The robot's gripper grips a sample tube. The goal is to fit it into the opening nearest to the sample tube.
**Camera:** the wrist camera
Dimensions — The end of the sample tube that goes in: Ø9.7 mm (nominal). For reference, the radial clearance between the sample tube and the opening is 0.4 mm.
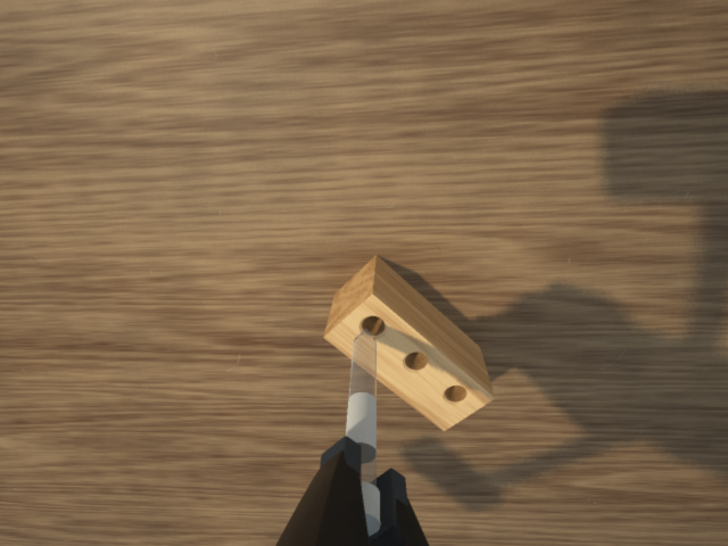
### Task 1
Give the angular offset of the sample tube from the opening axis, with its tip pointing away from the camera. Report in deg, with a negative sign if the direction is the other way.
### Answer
-2

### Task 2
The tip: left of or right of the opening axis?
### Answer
left

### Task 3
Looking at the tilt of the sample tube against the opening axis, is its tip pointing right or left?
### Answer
left
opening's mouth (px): (373,327)
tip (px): (365,331)
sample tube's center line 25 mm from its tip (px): (363,372)
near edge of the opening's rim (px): (374,317)
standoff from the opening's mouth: 0.39 cm
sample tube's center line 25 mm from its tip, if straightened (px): (360,370)
